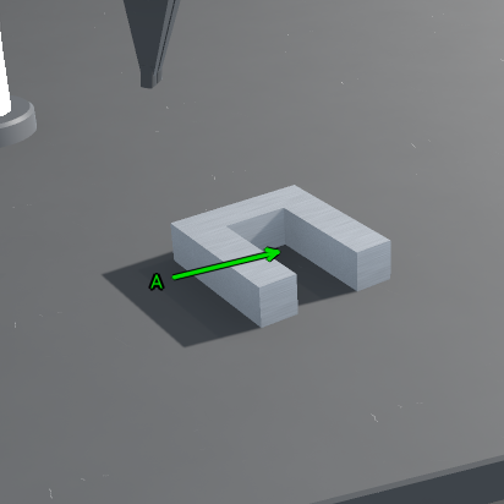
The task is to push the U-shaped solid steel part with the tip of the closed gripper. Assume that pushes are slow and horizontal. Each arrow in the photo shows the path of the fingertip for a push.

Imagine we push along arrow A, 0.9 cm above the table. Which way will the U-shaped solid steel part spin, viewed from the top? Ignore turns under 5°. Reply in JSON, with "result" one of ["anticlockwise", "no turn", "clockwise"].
{"result": "no turn"}
